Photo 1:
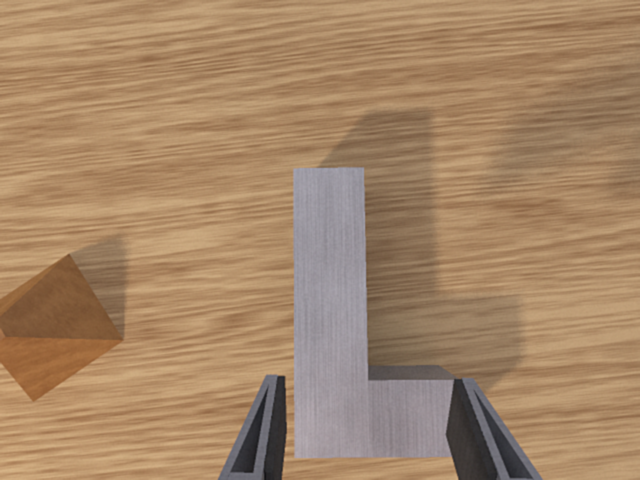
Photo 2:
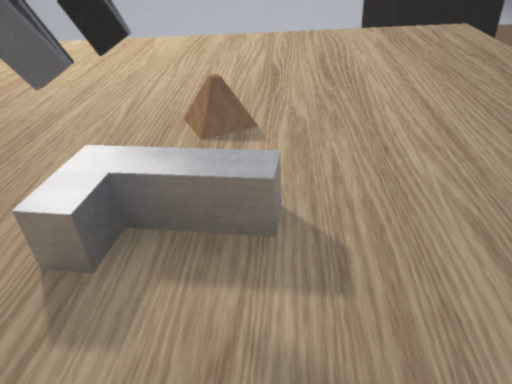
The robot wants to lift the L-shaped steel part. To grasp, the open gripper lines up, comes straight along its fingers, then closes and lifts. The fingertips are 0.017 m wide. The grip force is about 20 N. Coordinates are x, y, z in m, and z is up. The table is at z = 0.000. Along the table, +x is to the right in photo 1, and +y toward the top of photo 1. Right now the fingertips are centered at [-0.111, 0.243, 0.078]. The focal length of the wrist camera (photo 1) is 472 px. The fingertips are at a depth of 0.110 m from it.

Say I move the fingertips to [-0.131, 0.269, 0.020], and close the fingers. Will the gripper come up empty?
Yes.

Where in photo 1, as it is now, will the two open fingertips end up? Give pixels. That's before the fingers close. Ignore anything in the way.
[247, 290] and [352, 292]

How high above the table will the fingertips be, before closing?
0.020 m
